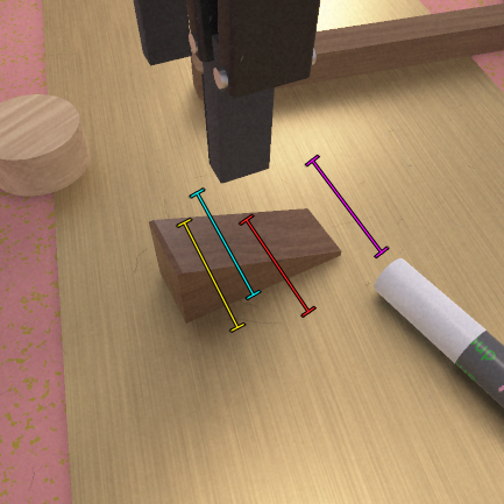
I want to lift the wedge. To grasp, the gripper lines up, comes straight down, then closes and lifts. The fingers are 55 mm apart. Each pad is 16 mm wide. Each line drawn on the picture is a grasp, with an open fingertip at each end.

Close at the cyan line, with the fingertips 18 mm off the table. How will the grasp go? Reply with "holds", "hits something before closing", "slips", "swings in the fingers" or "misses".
holds
